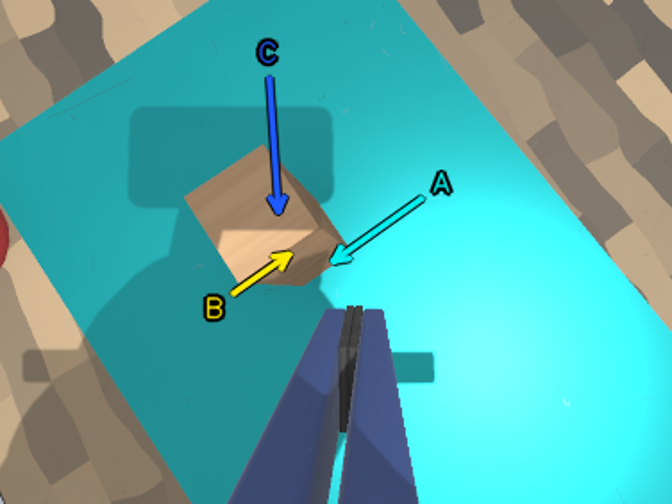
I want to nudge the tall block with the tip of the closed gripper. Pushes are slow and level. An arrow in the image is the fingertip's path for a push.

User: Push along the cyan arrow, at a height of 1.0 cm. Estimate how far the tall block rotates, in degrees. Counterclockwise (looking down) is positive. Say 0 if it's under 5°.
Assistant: -43

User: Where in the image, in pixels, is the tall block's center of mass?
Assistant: (287, 230)

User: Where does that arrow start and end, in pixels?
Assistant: From (421, 198) to (333, 261)
